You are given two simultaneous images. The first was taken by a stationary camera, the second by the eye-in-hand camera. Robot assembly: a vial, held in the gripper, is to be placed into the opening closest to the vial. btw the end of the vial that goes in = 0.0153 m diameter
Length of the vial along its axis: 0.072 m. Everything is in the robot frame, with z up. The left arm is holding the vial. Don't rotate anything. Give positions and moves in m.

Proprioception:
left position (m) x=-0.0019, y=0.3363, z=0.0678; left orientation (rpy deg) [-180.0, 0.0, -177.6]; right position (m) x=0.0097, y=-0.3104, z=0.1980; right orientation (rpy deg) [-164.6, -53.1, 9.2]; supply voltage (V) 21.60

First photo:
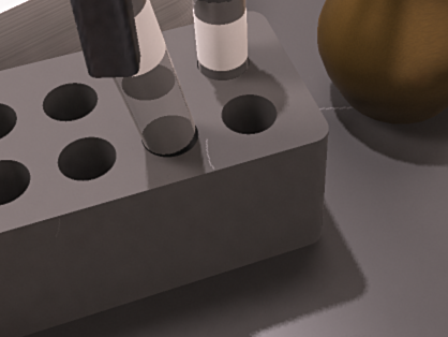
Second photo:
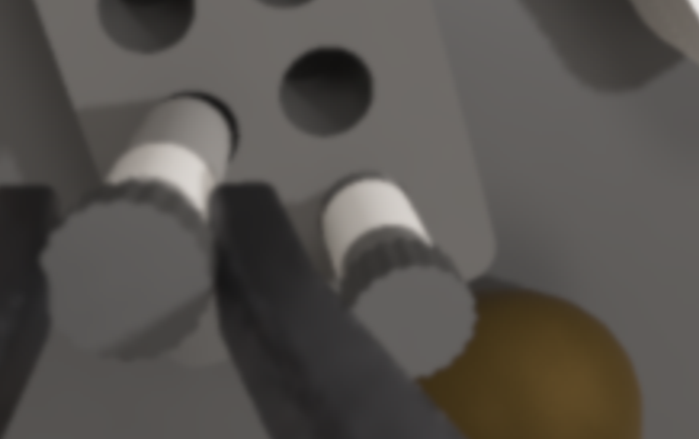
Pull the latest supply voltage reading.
21.60 V
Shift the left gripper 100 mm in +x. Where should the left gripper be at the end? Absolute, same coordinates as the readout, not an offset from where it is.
x=0.0981, y=0.3363, z=0.0678
